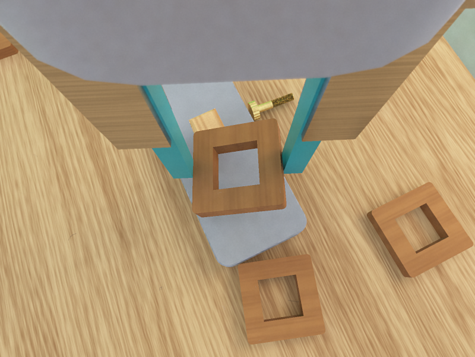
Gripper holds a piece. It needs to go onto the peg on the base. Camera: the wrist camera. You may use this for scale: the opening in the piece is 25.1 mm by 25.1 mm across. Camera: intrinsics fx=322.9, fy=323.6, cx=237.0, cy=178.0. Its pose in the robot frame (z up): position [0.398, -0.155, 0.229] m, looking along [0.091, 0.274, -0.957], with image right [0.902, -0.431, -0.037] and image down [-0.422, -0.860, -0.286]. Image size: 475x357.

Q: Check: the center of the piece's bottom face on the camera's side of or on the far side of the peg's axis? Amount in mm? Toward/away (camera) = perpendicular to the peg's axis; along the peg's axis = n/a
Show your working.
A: Leading end at (239, 171), peg at (207, 124)
Gap along the axis ≈ 14.0 mm
Pushed straight on, it lands at (240, 178)
Its miss has a component of 59.6 px towards the camera
Scale that way ≈ 1.51 px/mm
Offset = 59.6 / 1.51 = 39.5 mm
Answer: Camera's side, 39.5 mm
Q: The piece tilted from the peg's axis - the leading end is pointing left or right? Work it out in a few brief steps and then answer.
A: Leading end at (239, 171)
10 mm back along its center line: (235, 164)
If it were straight, that would be at (239, 165)
The difference has a component of 4.0 px left
At about 1.89 px/mm, that's 4.0 / 1.89 = 2.1 mm
Its back end leans asin(2.1 / 10) = 12° that way, so its leading end points right
Answer: Right
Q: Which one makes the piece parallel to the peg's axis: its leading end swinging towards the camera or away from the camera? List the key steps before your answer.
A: Leading end at (239, 171)
10 mm back along its center line: (235, 164)
If it were straight, that would be at (239, 165)
The difference has a component of 2.0 px away from the camera
At about 1.79 px/mm, that's 2.0 / 1.79 = 1.1 mm
Its back end leans asin(1.1 / 10) = 6° that way, so its leading end points towards the camera
Answer: Away
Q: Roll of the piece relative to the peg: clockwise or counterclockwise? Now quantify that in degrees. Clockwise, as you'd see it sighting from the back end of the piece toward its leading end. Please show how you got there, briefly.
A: Across its leading end, its midline runs from (199, 176) to (283, 165)
Matched to the peg, that would run from (202, 192) to (278, 150)
So it's rolled about 23° clockwise
Answer: Clockwise, 23°
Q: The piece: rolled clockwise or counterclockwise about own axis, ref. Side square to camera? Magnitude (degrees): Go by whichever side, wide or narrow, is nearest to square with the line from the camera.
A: Clockwise, 31°
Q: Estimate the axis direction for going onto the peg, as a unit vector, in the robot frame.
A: [0.00, 0.00, -1.00]
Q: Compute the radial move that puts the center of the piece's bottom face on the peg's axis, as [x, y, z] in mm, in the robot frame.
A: [-3.4, 41.3, 0.0]
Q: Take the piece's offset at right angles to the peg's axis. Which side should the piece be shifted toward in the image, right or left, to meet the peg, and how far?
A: Left, 13.1 mm
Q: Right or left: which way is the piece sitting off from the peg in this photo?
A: right
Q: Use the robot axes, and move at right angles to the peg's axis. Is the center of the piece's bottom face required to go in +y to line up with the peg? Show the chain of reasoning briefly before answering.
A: Move right ≈ -13.1 mm, along [0.97, -0.24, 0.00]
Move away from the camera ≈ 39.3 mm, along [0.24, 0.97, 0.00]
y: -13.1 × -0.24 + 39.3 × 0.97 = 41.3 mm
Answer: Yes
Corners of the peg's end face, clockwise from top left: (192, 119), (213, 110), (222, 129), (201, 139)
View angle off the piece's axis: 26°
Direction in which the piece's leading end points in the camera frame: [0.27, 0.34, 0.90]
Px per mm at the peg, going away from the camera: 1.4
